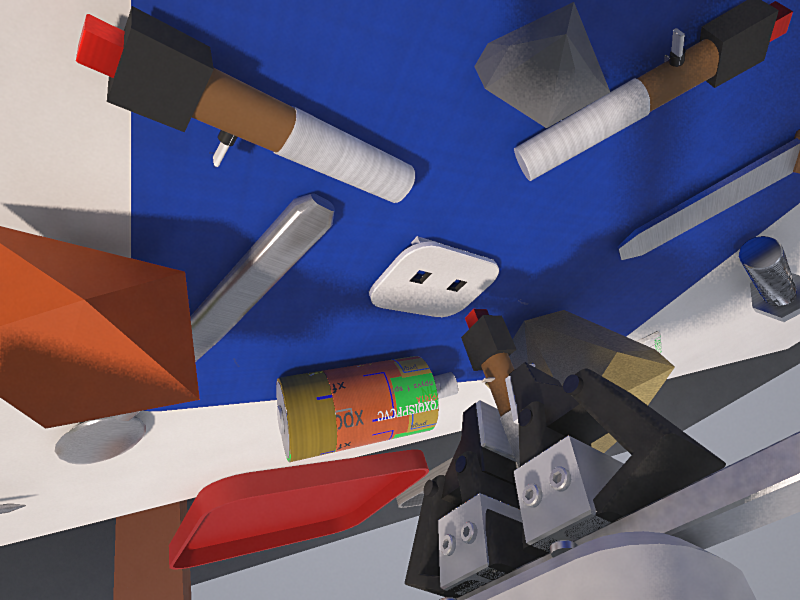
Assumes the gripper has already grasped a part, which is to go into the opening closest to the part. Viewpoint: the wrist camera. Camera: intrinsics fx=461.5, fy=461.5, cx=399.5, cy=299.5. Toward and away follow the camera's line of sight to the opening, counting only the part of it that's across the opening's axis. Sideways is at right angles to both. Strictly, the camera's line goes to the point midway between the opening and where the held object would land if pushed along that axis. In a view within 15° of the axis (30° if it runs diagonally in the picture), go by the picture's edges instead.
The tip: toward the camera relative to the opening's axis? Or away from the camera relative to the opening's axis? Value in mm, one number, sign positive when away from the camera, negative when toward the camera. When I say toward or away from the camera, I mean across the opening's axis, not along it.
-5.0
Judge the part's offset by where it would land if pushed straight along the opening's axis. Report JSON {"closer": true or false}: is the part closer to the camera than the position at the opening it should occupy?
{"closer": true}
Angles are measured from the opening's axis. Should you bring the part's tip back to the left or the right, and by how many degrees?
The left, 3°
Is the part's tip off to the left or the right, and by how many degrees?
The right, 3°
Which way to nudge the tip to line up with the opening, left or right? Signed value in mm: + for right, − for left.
-1.7
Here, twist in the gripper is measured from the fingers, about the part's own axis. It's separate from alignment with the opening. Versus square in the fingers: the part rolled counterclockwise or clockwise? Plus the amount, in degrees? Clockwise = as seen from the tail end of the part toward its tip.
Can't tell exactly from this view: probably between 12° clockwise and 16° counterclockwise. I'd look again from closer, or from another side.
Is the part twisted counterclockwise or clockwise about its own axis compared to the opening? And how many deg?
Unclear from this view: somewhere between 3° clockwise and 25° counterclockwise. I'd look again from closer, or from another side.
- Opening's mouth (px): [456, 285]
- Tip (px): [475, 313]
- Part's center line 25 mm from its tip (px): [503, 383]
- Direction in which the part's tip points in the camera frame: [-0.25, -0.82, 0.51]
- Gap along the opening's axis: 15.8 mm
